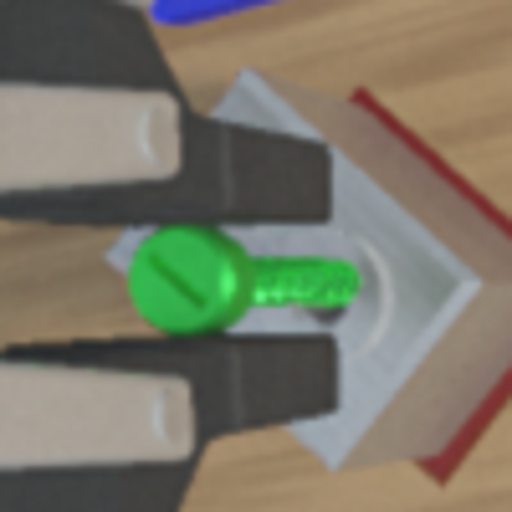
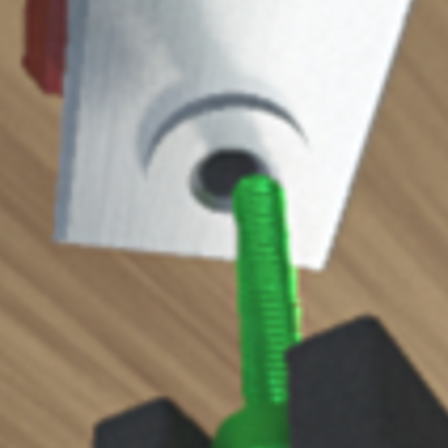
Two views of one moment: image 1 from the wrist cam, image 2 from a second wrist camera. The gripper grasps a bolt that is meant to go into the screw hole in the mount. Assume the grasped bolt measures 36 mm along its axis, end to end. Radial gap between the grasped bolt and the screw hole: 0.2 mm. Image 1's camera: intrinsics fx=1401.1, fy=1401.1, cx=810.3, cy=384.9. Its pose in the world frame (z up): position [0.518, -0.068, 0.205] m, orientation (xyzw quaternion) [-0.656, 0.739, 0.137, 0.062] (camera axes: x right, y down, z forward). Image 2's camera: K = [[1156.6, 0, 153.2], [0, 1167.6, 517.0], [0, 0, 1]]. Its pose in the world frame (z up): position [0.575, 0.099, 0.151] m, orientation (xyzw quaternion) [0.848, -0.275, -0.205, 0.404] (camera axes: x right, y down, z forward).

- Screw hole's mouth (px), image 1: (319, 296)
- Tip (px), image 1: (339, 281)
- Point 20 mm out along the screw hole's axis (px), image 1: (225, 289)
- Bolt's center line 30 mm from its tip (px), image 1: (210, 280)
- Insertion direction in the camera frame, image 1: [0.19, -0.02, 0.98]
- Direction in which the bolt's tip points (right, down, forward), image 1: [0.12, -0.07, 0.99]
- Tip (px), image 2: (259, 194)
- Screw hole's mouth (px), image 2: (229, 181)
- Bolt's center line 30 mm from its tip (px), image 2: (275, 429)
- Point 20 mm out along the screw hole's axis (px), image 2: (238, 319)
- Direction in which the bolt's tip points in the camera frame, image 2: [0.00, -0.86, 0.51]
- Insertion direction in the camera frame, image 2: [-0.01, -0.81, 0.58]
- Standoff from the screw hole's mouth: 0.4 mm
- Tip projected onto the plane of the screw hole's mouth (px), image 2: (259, 192)
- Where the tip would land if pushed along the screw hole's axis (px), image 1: (340, 281)
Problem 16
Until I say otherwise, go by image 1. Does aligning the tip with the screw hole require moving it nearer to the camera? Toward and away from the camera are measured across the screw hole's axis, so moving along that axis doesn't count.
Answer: No
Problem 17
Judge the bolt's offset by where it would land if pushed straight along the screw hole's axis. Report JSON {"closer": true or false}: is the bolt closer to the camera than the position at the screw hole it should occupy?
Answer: {"closer": true}
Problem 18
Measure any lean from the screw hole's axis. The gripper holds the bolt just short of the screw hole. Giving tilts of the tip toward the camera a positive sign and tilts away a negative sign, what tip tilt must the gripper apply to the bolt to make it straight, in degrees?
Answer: +4°
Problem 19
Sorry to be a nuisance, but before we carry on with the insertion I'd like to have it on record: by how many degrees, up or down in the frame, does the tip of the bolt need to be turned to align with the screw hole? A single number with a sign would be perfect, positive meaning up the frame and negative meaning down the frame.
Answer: -3°
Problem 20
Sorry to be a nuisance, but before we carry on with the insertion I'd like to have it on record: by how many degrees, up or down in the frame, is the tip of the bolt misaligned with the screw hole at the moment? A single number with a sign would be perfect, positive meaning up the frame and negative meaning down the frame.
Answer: +3°
